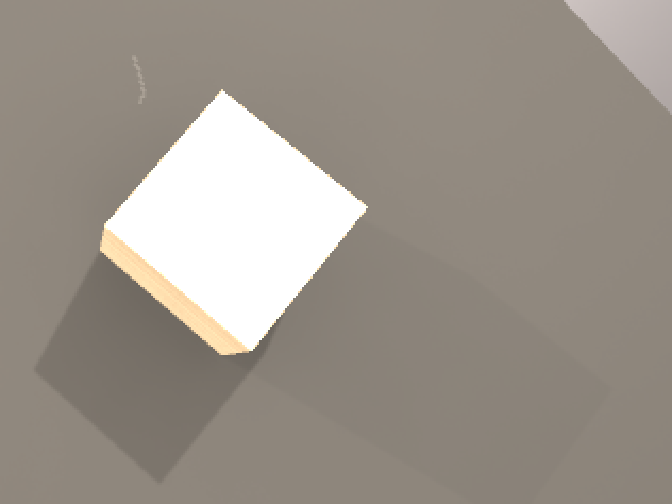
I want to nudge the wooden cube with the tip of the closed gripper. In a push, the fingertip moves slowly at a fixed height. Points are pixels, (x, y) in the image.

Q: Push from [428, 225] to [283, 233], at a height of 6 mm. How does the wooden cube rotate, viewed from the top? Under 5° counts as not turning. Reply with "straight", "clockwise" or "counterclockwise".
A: straight
